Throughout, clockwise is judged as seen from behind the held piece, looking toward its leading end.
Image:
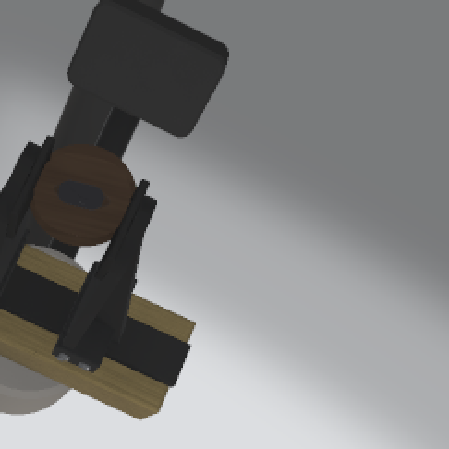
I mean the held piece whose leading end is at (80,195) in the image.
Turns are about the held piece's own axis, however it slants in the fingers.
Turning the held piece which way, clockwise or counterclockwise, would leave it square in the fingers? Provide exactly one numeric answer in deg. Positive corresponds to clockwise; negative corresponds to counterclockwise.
-11
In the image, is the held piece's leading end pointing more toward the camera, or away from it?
toward
